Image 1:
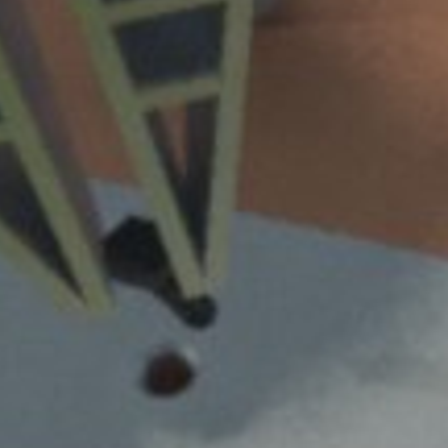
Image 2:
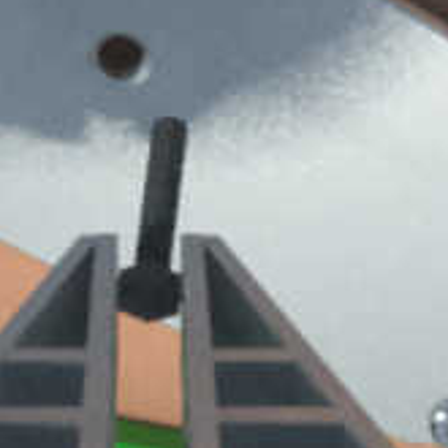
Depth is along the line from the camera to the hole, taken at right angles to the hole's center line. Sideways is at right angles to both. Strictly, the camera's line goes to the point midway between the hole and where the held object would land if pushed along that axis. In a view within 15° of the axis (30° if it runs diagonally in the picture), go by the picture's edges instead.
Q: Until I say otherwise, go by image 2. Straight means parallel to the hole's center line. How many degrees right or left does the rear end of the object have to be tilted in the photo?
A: 5.5° right.
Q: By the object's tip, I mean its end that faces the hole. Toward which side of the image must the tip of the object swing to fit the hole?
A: Left
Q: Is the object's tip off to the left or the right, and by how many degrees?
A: The right, 5.5°
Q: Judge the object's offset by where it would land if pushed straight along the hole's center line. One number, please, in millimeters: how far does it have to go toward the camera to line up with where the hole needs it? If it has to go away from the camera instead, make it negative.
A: +2 mm
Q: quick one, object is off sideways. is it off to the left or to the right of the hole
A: to the right
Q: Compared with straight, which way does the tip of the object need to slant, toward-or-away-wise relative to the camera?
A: Away from the camera
